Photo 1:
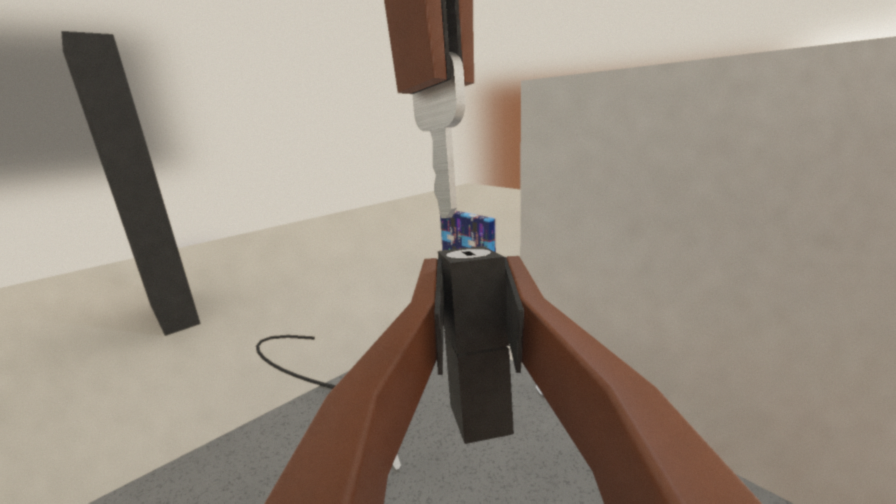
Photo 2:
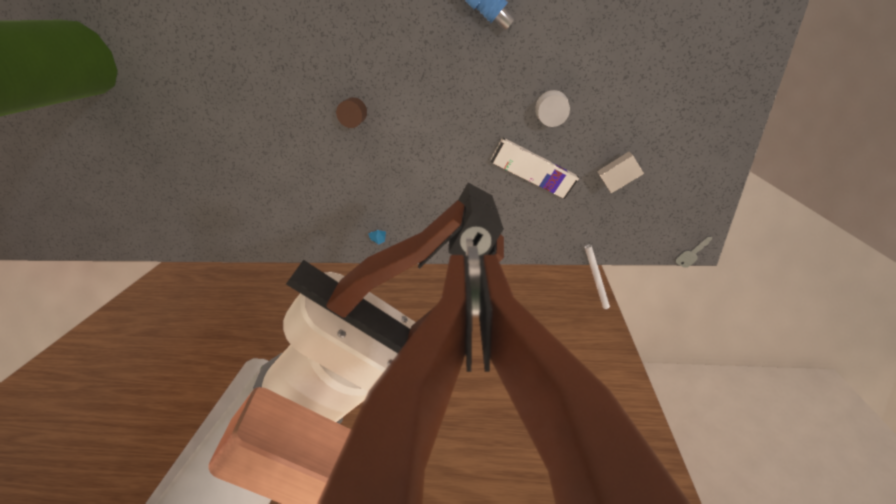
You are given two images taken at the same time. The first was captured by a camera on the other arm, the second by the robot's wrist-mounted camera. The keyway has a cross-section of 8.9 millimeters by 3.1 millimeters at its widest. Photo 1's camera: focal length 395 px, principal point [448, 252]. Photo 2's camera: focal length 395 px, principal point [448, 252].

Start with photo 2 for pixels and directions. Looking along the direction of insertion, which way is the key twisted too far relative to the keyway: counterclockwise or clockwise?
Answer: counterclockwise
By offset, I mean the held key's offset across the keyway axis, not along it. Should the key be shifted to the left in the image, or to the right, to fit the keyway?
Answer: It should be shifted to the right.
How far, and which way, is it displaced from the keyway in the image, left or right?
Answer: 3 mm left
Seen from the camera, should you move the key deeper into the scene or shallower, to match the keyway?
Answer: Deeper
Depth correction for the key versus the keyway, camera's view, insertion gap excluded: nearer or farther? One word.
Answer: farther
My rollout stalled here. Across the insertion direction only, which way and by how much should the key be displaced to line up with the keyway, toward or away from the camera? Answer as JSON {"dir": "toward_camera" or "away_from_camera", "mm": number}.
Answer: {"dir": "away_from_camera", "mm": 6}
